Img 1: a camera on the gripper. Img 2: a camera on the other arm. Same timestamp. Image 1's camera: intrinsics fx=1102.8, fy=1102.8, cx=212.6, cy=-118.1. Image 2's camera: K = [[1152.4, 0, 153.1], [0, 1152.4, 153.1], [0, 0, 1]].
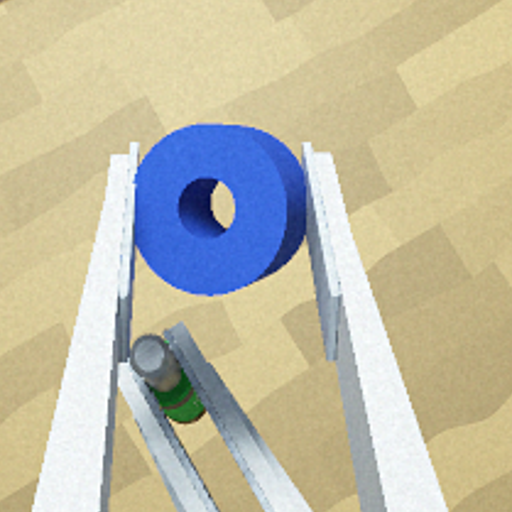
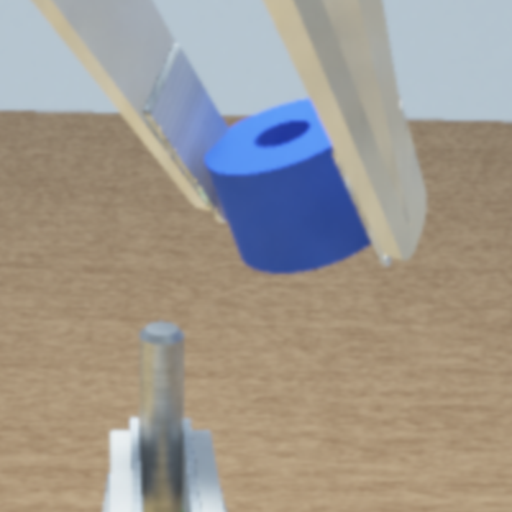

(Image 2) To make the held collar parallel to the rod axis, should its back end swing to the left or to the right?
Right

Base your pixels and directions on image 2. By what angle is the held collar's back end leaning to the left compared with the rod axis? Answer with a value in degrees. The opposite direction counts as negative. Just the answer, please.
+20

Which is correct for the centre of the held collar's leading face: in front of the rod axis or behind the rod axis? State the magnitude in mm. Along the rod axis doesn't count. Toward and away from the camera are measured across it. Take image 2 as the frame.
12 mm behind

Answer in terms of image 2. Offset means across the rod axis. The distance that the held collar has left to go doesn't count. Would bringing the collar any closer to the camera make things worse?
No

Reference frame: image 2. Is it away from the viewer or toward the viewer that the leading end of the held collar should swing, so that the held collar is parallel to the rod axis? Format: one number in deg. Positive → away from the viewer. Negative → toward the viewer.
-7

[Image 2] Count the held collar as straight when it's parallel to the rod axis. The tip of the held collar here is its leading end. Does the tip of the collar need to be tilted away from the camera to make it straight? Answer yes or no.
no
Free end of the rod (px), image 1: [149, 355]
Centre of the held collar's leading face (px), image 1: [237, 202]
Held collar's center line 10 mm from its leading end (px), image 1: [218, 206]
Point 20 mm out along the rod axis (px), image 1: [136, 340]
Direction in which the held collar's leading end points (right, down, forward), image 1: [0.29, 0.22, 0.93]
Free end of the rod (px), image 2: [161, 328]
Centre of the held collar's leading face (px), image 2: [316, 231]
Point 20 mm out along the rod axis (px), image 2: [162, 189]
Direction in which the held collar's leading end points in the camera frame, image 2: [0.34, 0.88, 0.34]
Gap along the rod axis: 10 mm
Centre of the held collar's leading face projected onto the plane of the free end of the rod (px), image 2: [312, 298]
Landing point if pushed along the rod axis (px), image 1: [238, 217]

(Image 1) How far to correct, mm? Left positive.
14 mm

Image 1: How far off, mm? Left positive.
-14 mm
